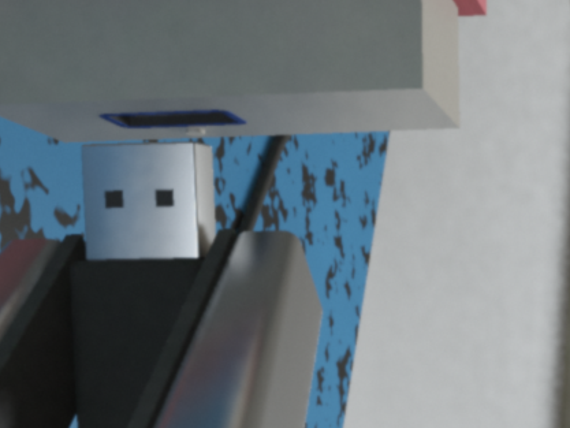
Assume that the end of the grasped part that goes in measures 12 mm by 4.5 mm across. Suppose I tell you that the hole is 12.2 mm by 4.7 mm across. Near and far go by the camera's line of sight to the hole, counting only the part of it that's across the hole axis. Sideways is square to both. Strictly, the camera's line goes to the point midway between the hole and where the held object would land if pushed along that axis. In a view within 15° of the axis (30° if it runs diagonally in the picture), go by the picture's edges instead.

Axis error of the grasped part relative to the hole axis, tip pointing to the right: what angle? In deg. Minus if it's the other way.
-2.3
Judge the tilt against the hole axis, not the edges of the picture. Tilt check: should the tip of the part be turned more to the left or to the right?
right
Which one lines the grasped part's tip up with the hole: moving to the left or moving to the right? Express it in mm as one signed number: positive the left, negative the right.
-2.6
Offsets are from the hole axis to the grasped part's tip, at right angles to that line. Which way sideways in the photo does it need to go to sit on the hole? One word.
right
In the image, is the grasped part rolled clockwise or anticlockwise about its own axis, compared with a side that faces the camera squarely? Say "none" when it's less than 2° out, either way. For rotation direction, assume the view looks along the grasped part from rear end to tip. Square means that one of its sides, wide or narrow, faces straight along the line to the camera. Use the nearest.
Anticlockwise
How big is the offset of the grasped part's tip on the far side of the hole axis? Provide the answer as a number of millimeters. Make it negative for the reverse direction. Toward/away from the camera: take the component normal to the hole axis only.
-1.5
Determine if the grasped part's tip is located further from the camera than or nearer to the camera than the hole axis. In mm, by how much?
1.5 mm nearer
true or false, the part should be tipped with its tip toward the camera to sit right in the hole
false
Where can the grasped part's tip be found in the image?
[147, 144]
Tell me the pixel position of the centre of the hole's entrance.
[174, 119]
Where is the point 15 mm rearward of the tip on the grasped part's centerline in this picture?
[153, 289]
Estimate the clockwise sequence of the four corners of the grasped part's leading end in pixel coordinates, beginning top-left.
[79, 143], [194, 140], [212, 145], [102, 148]
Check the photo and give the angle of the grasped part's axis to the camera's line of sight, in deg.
84.0
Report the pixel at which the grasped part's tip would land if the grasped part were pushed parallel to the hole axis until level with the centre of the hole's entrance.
[147, 114]
